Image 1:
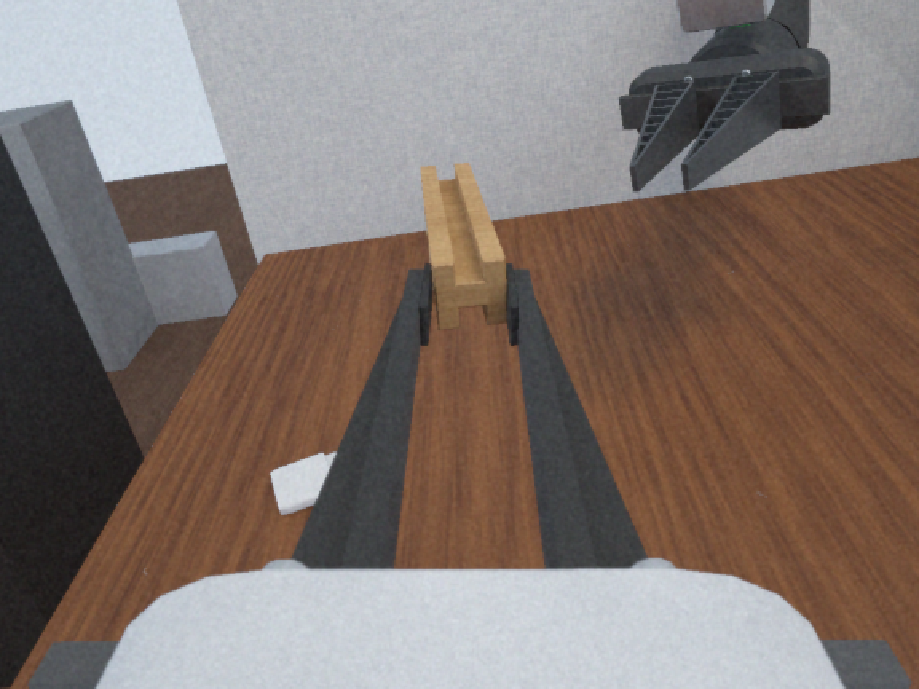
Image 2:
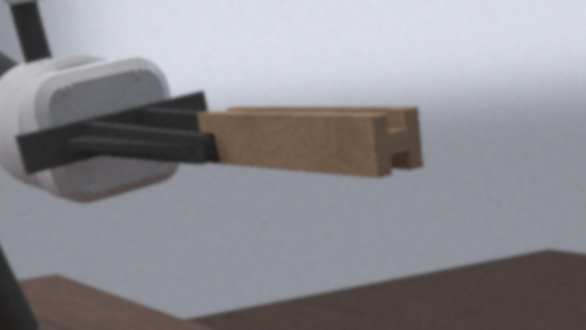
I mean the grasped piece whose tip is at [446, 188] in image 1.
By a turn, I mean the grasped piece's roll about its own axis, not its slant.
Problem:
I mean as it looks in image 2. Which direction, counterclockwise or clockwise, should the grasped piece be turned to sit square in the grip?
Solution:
Counterclockwise
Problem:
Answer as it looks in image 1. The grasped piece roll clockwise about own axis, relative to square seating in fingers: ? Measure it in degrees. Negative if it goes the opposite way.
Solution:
-4
